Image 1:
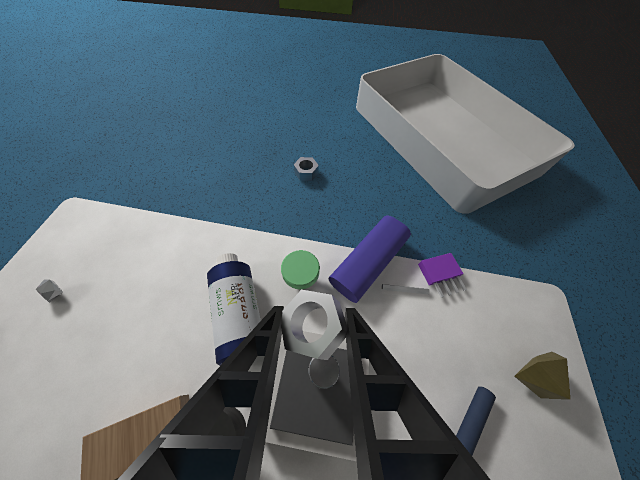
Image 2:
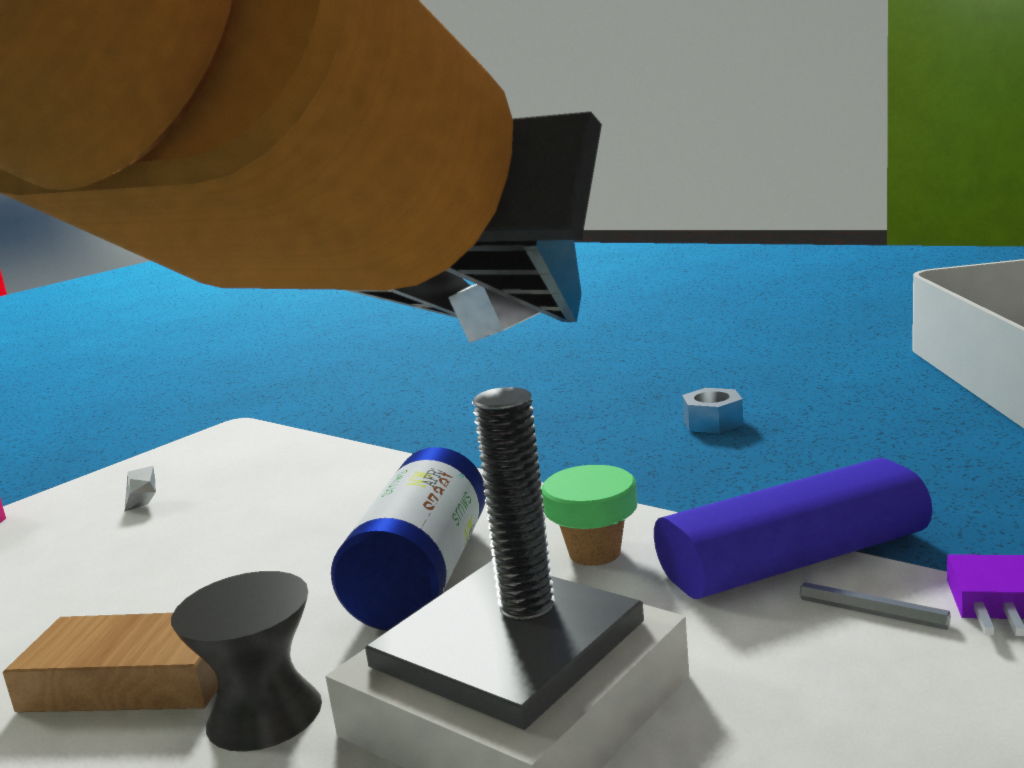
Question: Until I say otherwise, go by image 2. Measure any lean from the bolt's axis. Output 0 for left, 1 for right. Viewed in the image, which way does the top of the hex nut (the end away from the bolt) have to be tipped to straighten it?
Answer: 1
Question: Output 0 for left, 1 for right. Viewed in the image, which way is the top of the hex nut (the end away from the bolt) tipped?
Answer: 0
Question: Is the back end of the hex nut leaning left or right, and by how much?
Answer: Left, 18°
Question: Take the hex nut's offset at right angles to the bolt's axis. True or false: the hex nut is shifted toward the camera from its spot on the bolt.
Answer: False
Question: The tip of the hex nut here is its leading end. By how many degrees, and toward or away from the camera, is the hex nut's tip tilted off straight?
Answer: 10 degrees, toward the camera.
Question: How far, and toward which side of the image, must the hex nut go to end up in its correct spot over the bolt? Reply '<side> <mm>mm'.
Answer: left 6.5mm
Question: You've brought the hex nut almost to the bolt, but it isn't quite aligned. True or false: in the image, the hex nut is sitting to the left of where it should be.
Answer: False
